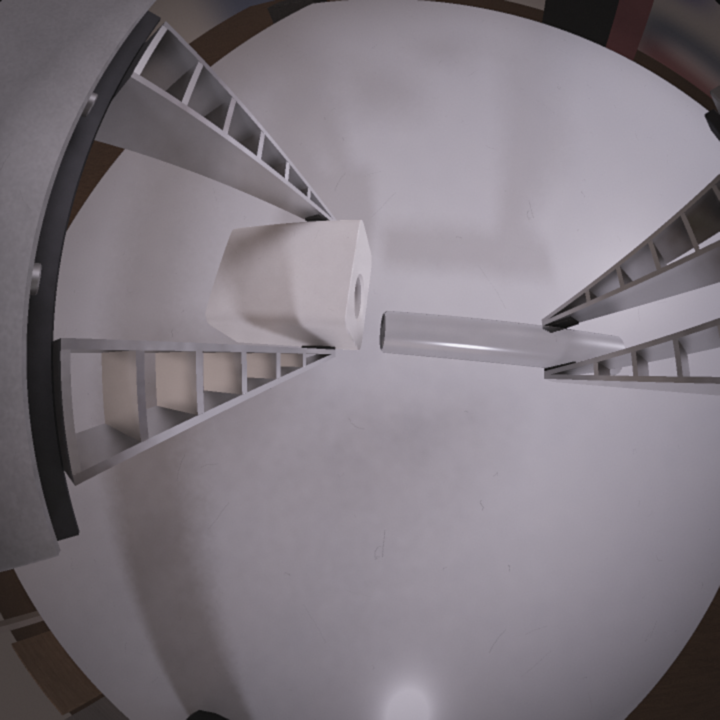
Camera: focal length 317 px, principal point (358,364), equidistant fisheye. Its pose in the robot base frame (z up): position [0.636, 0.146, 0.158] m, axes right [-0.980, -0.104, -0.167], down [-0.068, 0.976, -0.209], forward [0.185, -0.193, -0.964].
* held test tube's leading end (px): (382,331)
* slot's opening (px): (359,298)
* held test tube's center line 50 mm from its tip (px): (514,343)
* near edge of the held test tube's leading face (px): (379,332)
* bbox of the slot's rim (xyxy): [354, 276, 363, 319]
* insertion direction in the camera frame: [-0.98, -0.08, 0.19]
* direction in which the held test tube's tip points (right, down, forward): [-0.97, -0.09, 0.20]
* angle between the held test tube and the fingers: 58°
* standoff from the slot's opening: 9.4 mm
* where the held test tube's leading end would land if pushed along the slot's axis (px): (358,330)
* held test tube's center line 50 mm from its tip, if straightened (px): (513,342)
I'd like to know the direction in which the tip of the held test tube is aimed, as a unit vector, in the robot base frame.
[1.00, -0.03, -0.01]
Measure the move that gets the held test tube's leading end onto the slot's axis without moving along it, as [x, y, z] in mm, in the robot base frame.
[-0.1, -11.4, 4.3]
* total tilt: 1°
